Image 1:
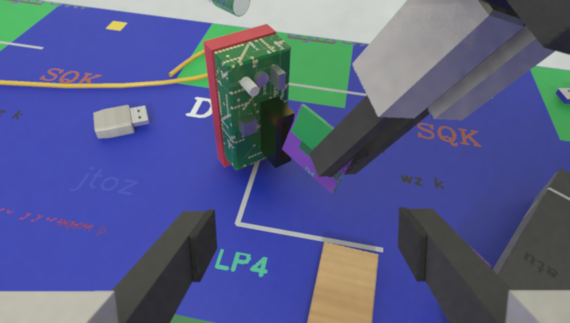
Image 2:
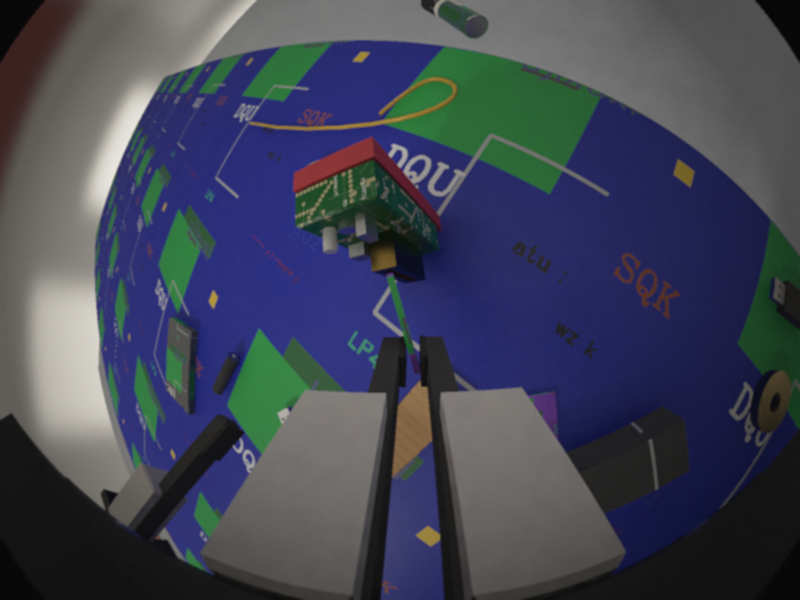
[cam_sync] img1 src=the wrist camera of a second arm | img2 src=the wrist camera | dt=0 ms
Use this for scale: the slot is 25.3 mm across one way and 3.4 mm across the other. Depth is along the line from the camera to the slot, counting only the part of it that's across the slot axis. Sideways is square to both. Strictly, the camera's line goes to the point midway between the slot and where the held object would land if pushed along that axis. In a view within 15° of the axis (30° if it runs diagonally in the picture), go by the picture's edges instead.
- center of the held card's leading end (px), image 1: (292, 127)
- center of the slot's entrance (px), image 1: (284, 142)
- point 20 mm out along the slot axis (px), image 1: (308, 169)
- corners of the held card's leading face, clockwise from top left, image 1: (300, 104), (303, 103), (284, 148), (281, 149)
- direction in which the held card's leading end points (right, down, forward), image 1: [-0.66, -0.60, 0.45]
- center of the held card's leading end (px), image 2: (392, 281)
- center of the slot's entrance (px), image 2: (401, 276)
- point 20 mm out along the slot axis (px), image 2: (407, 326)
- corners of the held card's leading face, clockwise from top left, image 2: (385, 274), (392, 272), (396, 286), (391, 288)
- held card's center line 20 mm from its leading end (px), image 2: (407, 336)
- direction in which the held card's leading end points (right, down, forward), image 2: [-0.28, -0.95, 0.15]
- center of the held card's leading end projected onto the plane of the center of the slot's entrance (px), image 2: (390, 270)
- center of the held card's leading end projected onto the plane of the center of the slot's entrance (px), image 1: (287, 121)
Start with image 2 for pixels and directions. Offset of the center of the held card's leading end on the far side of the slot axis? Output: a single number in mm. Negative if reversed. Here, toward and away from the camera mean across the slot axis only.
-11.6
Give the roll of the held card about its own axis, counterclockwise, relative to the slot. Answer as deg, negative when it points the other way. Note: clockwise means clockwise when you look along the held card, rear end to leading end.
-21
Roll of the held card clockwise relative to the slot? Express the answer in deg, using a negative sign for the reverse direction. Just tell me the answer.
21
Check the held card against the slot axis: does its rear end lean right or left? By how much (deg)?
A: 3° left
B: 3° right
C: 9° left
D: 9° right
D
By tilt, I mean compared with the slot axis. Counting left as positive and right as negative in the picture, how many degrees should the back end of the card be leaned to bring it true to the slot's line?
9°
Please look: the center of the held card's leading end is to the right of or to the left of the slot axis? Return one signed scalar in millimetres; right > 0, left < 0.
-3.8
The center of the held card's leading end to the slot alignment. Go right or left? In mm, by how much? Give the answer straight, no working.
3.8 mm right
